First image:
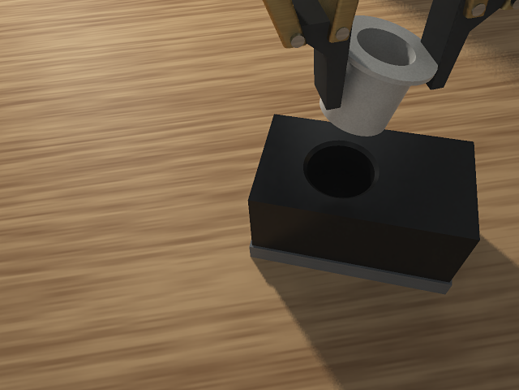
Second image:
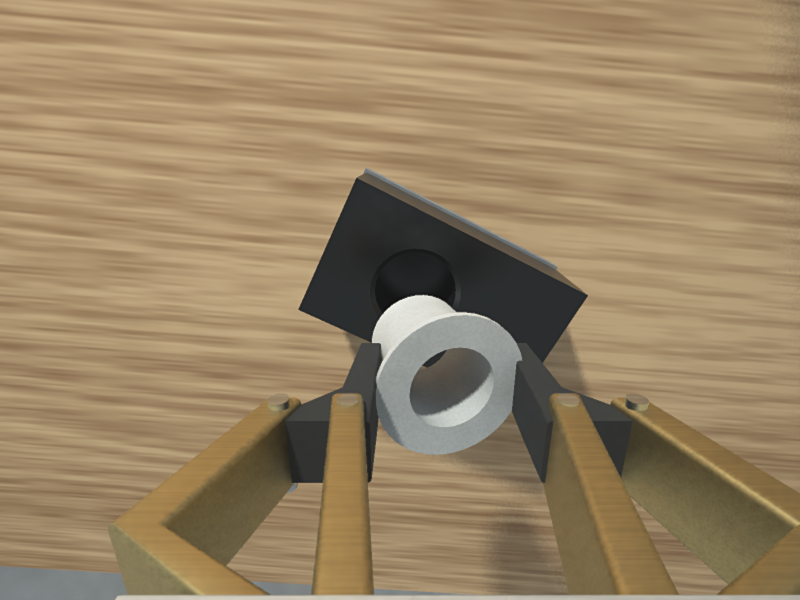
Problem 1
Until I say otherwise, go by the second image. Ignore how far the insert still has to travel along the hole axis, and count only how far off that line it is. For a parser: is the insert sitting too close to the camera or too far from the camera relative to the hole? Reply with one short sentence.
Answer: It is too far from the camera.

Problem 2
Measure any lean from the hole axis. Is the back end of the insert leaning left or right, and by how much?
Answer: Right, 16°

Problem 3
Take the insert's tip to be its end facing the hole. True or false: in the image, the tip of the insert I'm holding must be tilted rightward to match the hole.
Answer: True

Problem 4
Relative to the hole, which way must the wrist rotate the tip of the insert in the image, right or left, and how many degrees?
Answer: Right, 16 degrees
